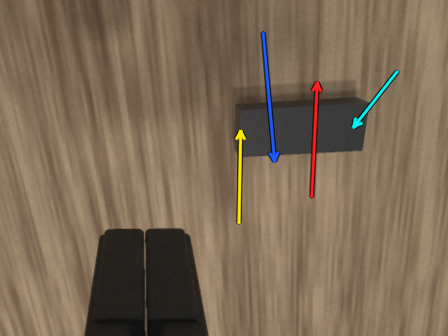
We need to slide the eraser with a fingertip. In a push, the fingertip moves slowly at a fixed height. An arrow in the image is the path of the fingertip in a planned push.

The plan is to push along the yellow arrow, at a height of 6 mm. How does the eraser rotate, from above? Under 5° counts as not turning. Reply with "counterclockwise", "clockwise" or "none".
clockwise
